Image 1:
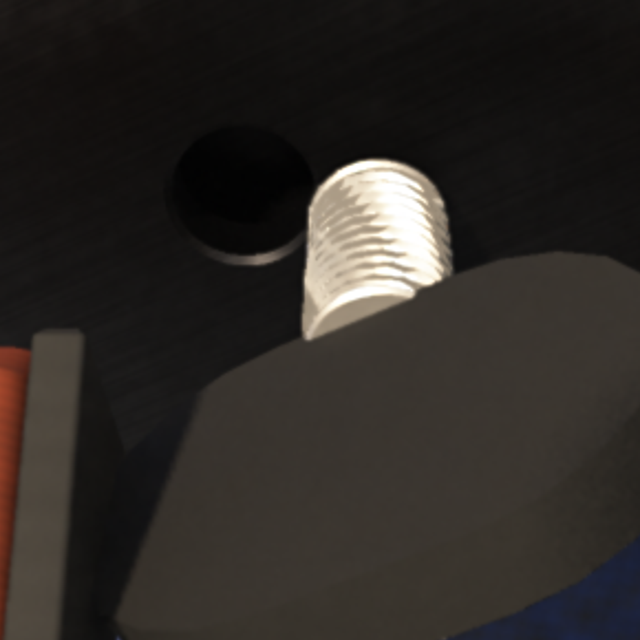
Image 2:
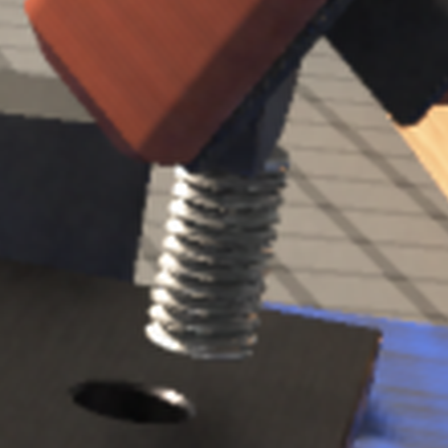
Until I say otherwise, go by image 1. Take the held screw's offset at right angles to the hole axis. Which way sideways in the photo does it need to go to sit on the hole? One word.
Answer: left
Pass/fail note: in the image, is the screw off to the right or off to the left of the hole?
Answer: Off to the right
